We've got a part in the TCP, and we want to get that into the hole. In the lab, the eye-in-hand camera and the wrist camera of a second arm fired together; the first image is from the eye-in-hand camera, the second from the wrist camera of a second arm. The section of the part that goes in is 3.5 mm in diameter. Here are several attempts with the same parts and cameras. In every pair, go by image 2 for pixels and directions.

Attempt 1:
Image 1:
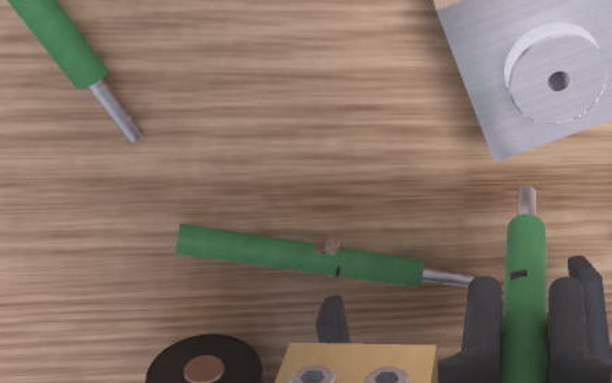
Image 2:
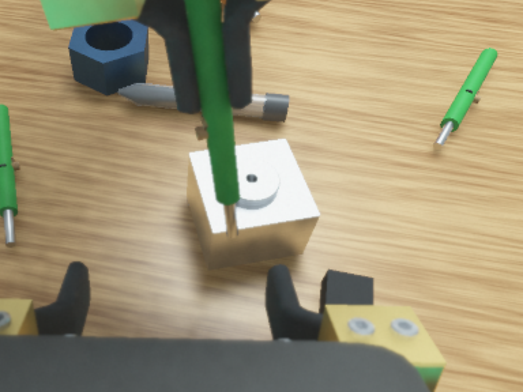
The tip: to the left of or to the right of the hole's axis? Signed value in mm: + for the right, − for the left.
-2
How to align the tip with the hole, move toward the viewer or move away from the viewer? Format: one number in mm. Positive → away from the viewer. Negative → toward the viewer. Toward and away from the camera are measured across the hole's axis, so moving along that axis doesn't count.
23
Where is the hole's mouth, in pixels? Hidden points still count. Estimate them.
[251, 178]

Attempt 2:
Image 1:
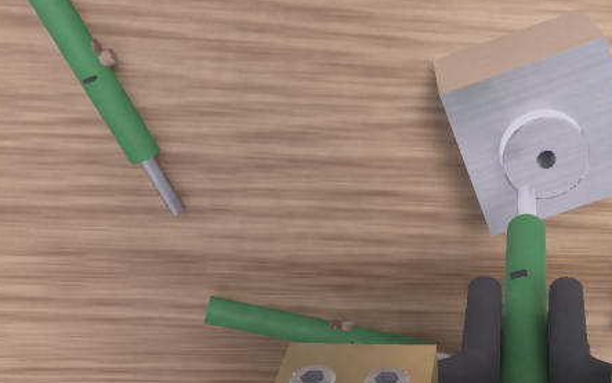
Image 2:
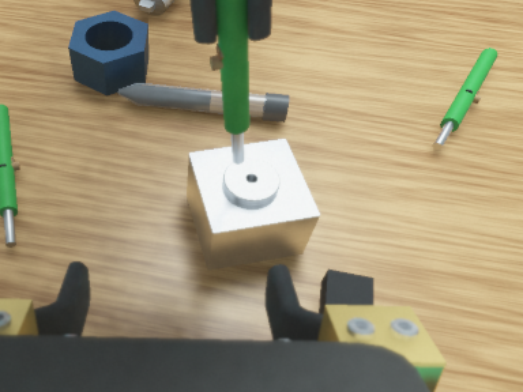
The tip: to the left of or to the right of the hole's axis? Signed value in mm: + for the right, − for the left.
-5
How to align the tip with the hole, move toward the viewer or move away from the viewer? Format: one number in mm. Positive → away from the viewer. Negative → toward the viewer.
3
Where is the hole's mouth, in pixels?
[251, 178]

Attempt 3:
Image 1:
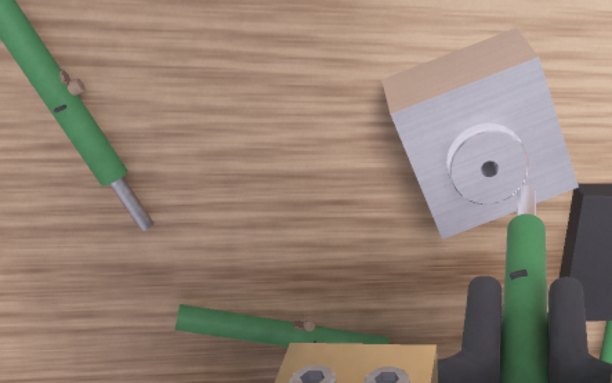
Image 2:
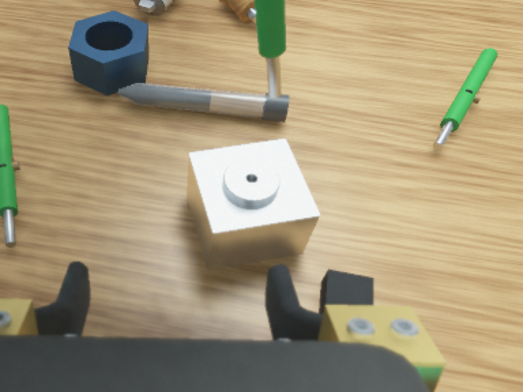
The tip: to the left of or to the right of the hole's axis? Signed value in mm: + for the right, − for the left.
1
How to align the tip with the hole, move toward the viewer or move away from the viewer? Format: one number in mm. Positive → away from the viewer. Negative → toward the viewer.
-7
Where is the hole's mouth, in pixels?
[251, 178]

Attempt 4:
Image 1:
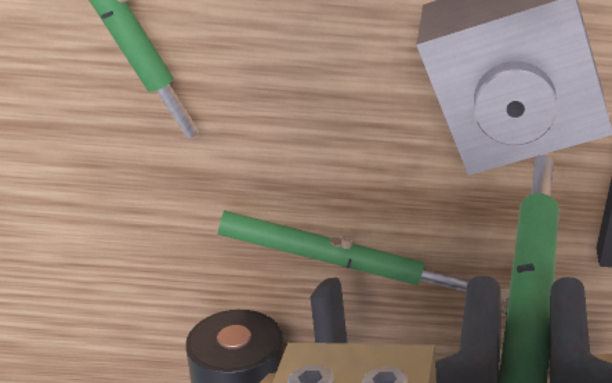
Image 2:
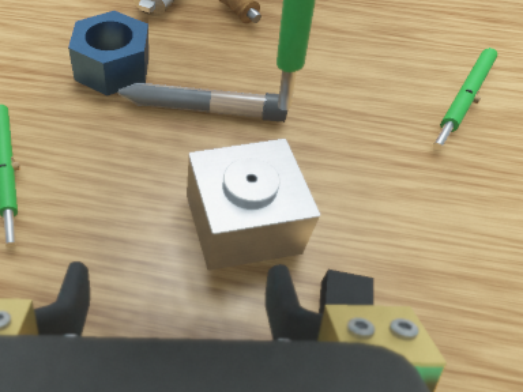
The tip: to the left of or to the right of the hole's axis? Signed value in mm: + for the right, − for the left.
4
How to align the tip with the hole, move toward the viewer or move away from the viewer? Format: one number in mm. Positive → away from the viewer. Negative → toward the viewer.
-4
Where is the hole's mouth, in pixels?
[251, 178]
